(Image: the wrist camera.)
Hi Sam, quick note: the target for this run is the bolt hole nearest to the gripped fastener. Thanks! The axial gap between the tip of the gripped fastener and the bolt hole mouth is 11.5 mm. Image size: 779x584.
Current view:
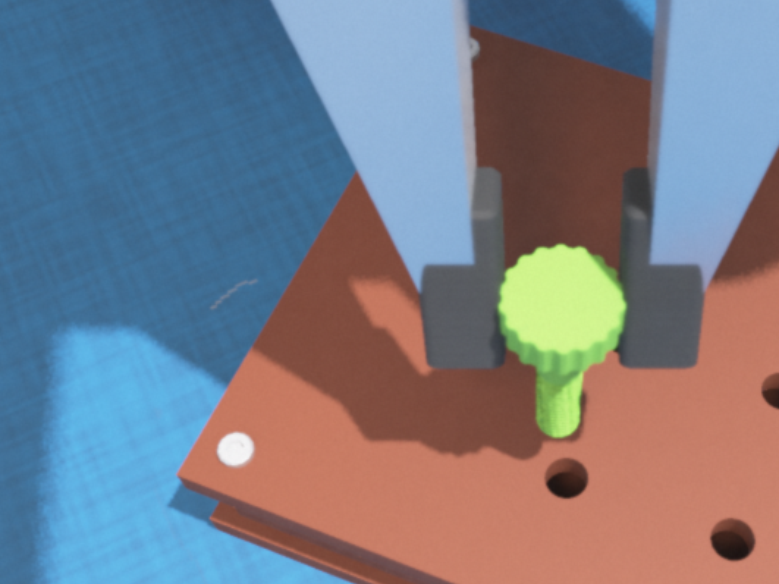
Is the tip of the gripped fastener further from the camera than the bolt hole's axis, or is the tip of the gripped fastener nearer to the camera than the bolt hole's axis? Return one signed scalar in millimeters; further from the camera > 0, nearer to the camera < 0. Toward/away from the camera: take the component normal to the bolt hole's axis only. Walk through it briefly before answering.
Tip at x=557, y=418, bolt hole at x=566, y=478
Gap along the axis ≈ 11.5 mm
Pushed straight in, it lands at x=556, y=457
Its miss has a component of 19.9 px further from the camera
Scale that way ≈ 7.42 px/mm
Offset = 19.9 / 7.42 = 2.7 mm
Answer: +2.7
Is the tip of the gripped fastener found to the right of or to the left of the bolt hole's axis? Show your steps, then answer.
Tip at x=557, y=418, bolt hole at x=566, y=478
Gap along the axis ≈ 11.5 mm
Pushed straight in, it lands at x=556, y=457
Its miss has a component of 11.4 px to the left
Scale that way ≈ 8.02 px/mm
Offset = 11.4 / 8.02 = 1.4 mm
Answer: Left
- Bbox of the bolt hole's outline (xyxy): [544, 457, 588, 498]
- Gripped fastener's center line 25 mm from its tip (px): x=561, y=307
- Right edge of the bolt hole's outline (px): x=588, y=479
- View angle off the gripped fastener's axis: 25 degrees
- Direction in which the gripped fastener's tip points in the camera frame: [-0.02, 0.46, 0.89]
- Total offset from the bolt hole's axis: 3.0 mm
